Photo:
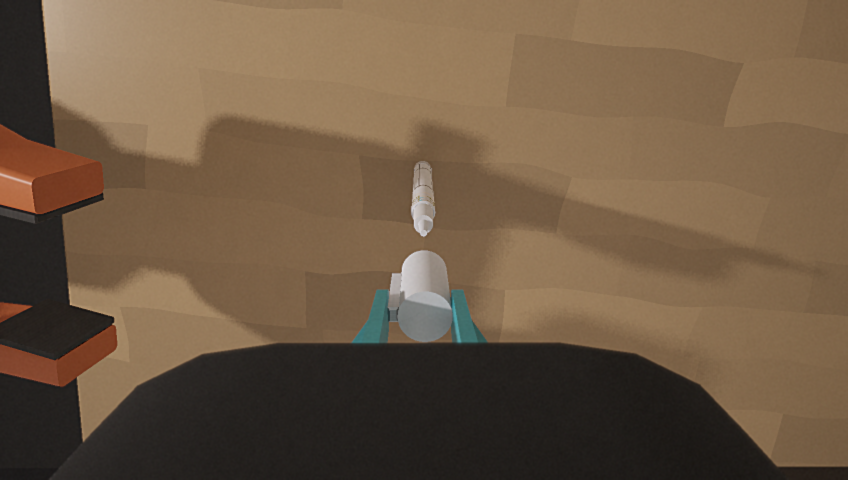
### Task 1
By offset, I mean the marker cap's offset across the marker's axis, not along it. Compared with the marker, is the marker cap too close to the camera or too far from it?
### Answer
Too far
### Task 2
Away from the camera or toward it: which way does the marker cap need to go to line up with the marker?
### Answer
toward
